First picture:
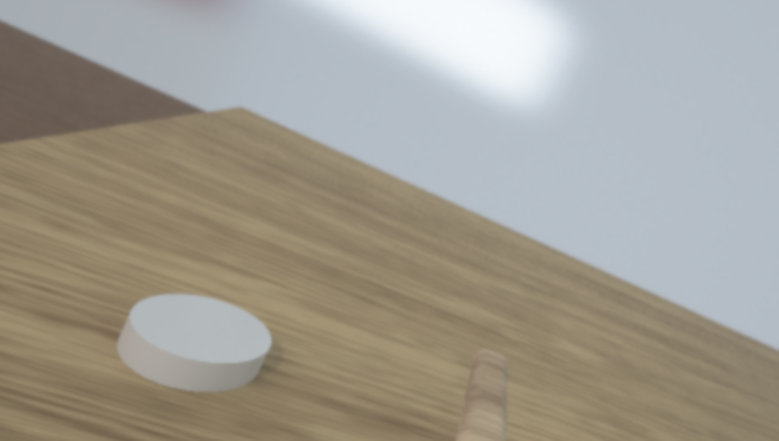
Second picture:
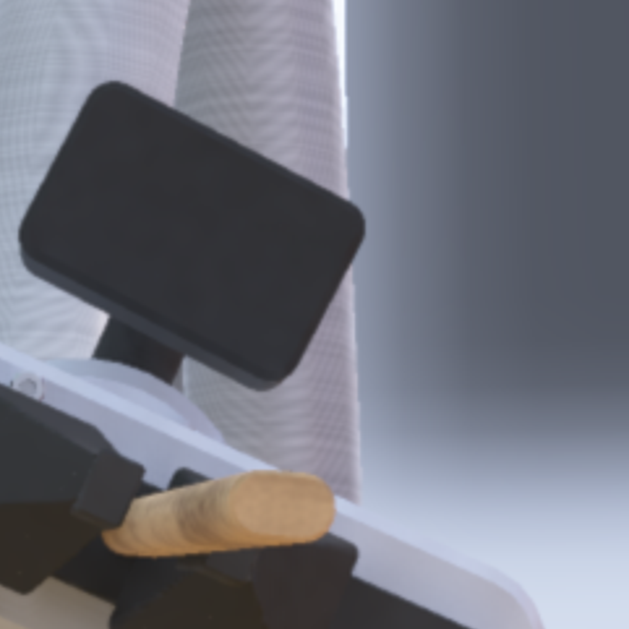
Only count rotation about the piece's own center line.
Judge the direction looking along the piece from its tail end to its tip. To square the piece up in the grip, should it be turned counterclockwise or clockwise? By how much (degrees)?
Counterclockwise, 19°
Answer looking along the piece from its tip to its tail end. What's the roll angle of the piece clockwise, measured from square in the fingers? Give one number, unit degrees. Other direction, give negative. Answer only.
-19
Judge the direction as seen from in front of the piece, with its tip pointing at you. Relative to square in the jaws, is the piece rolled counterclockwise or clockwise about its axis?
Counterclockwise
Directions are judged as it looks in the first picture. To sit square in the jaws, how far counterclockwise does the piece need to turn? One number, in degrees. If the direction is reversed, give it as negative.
19
